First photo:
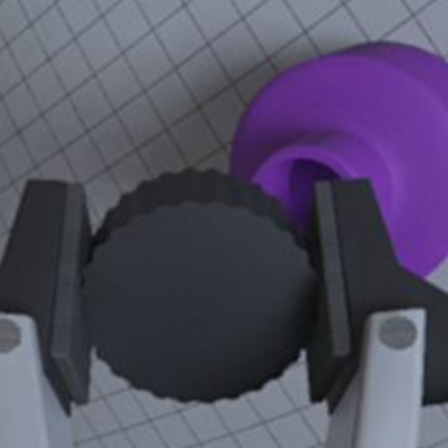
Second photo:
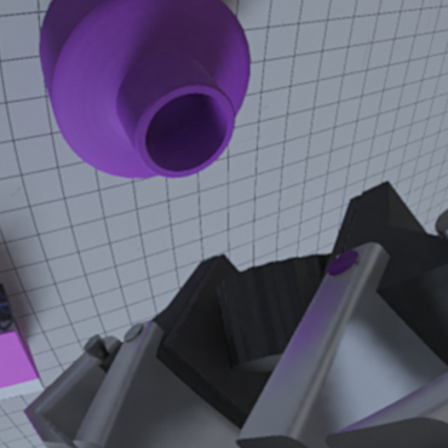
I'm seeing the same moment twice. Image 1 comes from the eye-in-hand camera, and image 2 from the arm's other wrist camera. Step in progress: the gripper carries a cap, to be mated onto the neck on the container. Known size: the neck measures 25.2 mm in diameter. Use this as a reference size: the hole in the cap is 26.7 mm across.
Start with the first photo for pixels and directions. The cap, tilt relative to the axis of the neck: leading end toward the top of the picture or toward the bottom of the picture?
up

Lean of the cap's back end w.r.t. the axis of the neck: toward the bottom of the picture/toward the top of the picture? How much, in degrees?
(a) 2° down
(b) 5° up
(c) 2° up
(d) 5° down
a

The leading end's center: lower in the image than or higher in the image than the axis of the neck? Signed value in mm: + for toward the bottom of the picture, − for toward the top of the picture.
-4.1

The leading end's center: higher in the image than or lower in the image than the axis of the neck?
higher

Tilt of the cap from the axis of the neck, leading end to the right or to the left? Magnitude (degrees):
32° left

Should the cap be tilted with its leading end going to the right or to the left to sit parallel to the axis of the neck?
right
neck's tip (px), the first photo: (305, 208)
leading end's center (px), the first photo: (198, 266)
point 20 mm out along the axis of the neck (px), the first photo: (257, 241)
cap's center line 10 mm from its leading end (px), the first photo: (199, 295)
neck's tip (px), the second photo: (187, 133)
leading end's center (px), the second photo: (302, 280)
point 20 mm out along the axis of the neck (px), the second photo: (228, 188)
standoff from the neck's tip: 43.2 mm
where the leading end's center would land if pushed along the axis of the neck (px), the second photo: (195, 147)
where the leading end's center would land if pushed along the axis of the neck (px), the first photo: (316, 190)
